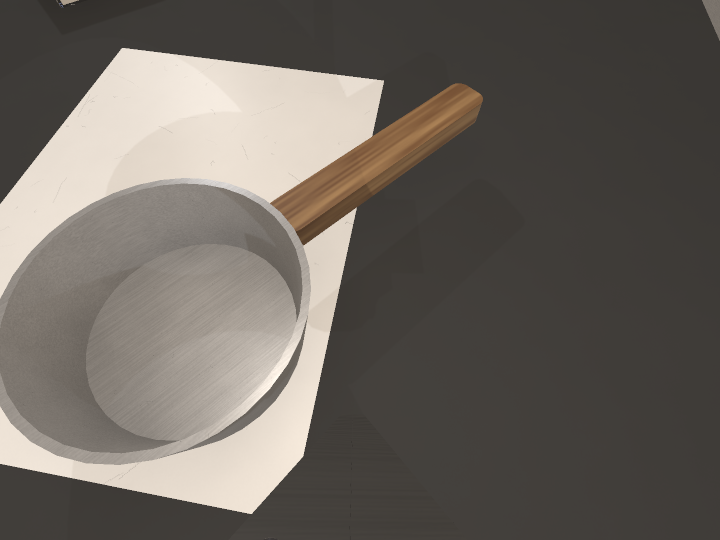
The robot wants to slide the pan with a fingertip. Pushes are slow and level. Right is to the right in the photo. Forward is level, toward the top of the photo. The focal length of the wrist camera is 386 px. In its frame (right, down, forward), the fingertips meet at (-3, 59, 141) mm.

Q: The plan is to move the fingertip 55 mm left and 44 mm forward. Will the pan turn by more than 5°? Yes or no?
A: No
